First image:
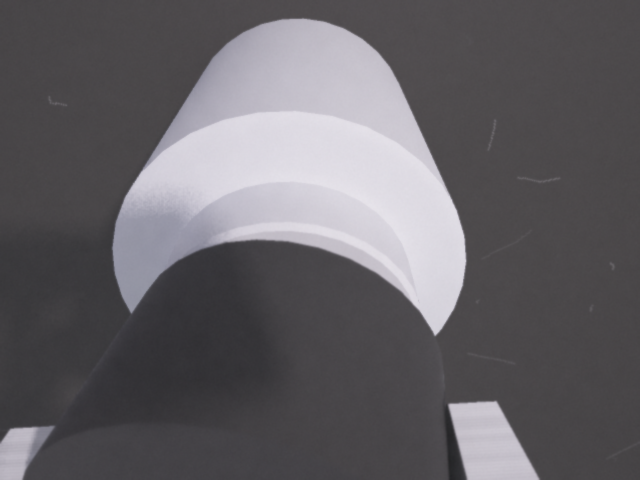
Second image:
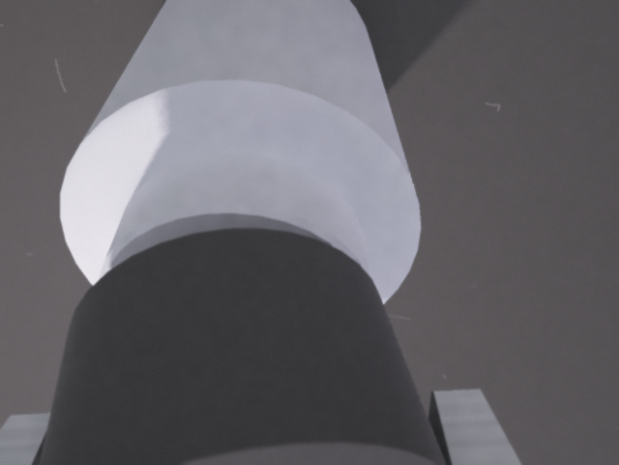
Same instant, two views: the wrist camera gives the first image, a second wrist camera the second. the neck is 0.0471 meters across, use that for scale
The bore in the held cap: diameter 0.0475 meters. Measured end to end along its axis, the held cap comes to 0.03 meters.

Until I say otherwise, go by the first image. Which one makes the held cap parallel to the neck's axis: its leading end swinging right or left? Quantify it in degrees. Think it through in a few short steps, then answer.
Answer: Leading end at [285, 367]
10 mm back along its center line: [271, 418]
If it were straight, that would be at [282, 418]
The difference has a component of 11.0 px left
At about 6.81 px/mm, that's 11.0 / 6.81 = 1.6 mm
Its back end leans asin(1.6 / 10) = 9° that way, so its leading end points right
Answer: left, 9°

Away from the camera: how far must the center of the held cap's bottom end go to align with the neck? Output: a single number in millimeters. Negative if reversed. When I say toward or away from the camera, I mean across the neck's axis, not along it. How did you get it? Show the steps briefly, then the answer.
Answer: The first image: leading end at [285, 367], neck at [287, 341]
The second image: leading end at [234, 343], neck at [237, 314]
Let g be the gap along the axis, d the offset away from the first image's camera, and s the offset to the right in the first image
s ≈ 0.0 mm
In the first image it looks 4.2 mm out along the axis: 0.7 g + 0.71 d = 4.2
In the second image it looks 4.9 mm out along the axis: 0.77 g - 0.63 d + 0.05 s = 4.9
Solving: g = 6.2 mm, d = -0.2 mm
Answer: 0.2

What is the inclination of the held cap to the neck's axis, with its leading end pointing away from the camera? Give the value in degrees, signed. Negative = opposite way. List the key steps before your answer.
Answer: If it were straight, the held cap would be seen about 47° from end-on
It's seen about 49° from end-on
Its back end leans 49 - 47 = 2° away from the camera, so its leading end points towards the camera
Answer: -2

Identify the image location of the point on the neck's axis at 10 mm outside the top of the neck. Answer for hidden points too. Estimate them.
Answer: [284, 386]

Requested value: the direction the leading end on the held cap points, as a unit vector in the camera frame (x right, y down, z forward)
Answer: [0.15, -0.55, 0.82]

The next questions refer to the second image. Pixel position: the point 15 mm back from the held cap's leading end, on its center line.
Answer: [242, 429]

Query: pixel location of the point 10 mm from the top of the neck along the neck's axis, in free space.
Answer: [232, 363]

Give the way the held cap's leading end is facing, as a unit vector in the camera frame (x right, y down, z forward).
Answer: [-0.19, -0.65, 0.74]

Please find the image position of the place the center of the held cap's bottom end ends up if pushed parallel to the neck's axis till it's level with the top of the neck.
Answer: [237, 314]

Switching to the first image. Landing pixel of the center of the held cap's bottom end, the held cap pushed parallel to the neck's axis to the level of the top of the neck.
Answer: [287, 340]
